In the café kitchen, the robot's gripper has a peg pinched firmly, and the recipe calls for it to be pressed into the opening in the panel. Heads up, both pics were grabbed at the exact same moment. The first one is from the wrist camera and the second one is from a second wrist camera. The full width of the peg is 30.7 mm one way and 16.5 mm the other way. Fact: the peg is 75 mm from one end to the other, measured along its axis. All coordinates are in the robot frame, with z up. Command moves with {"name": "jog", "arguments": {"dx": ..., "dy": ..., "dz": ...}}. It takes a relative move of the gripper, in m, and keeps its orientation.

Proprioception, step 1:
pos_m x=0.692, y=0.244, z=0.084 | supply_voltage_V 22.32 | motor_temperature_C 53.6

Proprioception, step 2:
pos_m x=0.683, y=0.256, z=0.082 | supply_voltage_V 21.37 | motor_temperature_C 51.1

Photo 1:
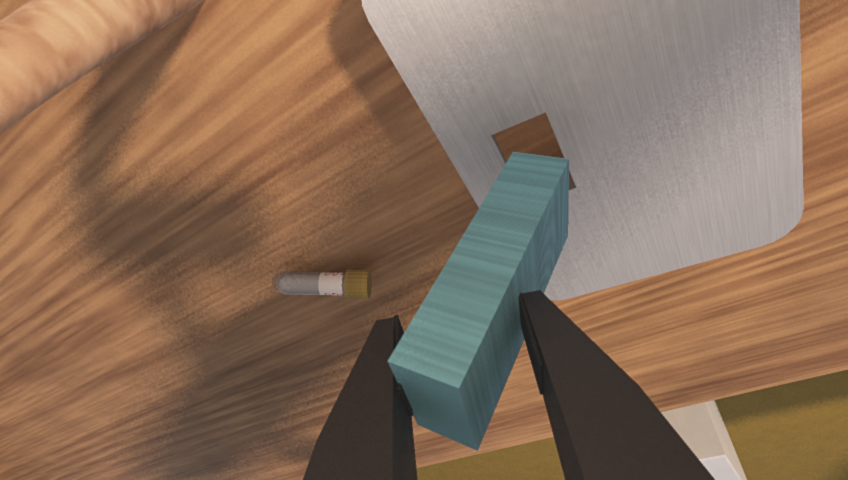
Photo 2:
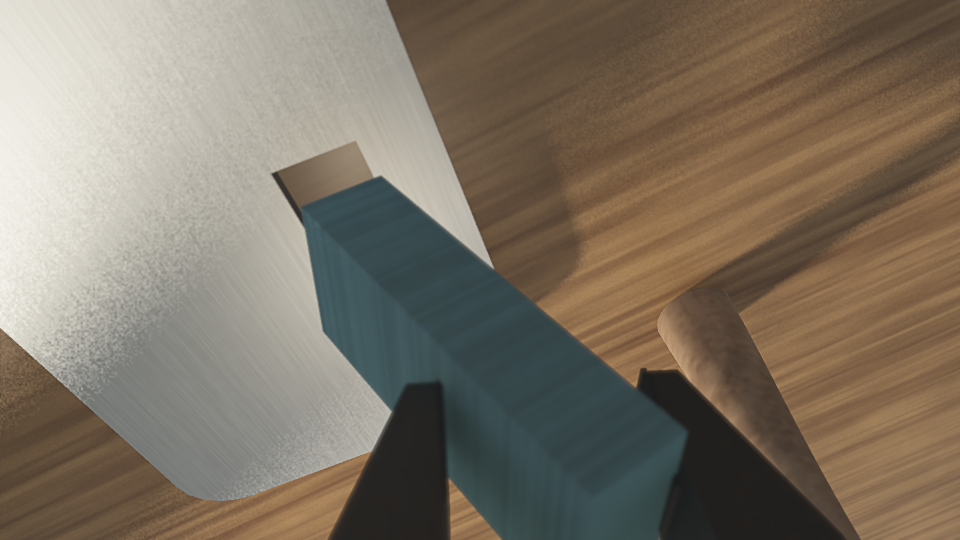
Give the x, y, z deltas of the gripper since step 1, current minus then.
x=-0.009, y=0.012, z=-0.002
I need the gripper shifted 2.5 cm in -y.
{"name": "jog", "arguments": {"dx": 0.000, "dy": -0.025, "dz": 0.000}}
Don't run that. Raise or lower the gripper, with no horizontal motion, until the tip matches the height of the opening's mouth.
{"name": "jog", "arguments": {"dx": 0.000, "dy": 0.000, "dz": -0.015}}
